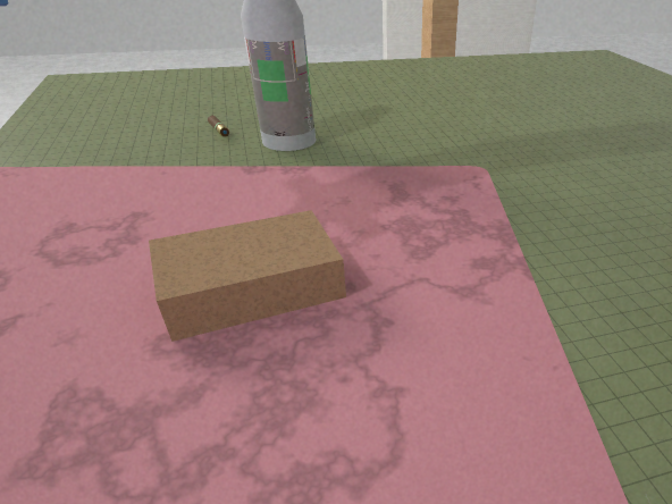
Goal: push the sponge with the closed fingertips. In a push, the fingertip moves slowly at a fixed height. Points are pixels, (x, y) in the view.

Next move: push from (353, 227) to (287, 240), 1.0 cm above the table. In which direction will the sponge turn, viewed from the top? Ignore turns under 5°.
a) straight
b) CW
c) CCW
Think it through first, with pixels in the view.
In the view, it goes mostly left.
The center of mass is at (248, 269). Projected to the push's height, it's at (250, 275).
The push's line passes above the center of mass.
Pushing left, above the center of mass, turns it counterclockwise.
Answer: c
